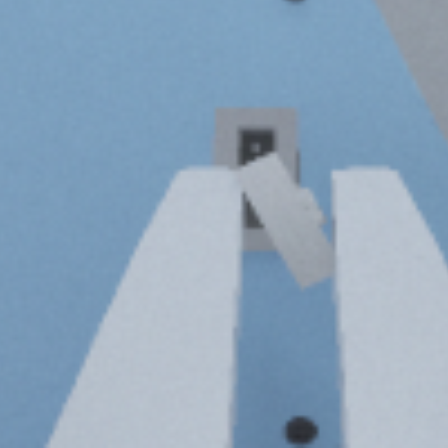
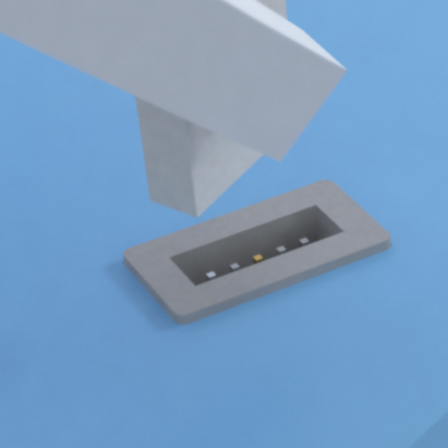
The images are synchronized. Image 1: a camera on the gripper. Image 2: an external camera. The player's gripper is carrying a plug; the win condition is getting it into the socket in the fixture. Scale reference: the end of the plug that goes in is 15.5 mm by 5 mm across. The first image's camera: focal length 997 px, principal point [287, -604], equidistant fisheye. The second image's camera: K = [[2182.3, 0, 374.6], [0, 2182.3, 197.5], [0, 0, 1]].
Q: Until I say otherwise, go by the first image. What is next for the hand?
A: Swing the plug's rear end 2.5° left and 3.2° toward the top of the picture, pivoting on its leading end. Twist it 27.1° clockwise, as seen from its rear end. Move the plug 5 mm left and 5 mm toward the top of the picture. Then guide it straight in.

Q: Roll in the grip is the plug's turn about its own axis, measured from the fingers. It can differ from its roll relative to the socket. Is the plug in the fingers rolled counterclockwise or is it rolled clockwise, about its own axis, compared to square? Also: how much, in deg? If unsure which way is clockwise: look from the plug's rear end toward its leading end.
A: 27.6° counterclockwise
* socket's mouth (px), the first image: [256, 178]
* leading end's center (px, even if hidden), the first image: [285, 210]
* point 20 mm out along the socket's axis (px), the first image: [247, 176]
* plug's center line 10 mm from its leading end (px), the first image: [287, 216]
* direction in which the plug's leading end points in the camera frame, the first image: [-0.02, 0.68, 0.74]
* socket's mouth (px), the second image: [257, 244]
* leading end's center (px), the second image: [225, 163]
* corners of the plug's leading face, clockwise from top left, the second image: [150, 203], [250, 110], [296, 125], [197, 220]
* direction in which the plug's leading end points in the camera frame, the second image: [0.05, 0.79, 0.61]
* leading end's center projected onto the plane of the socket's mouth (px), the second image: [234, 285]
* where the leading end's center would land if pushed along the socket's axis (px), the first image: [287, 209]

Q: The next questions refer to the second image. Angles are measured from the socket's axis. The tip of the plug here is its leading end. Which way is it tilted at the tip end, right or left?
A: right

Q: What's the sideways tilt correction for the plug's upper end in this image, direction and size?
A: Right, 1.8°
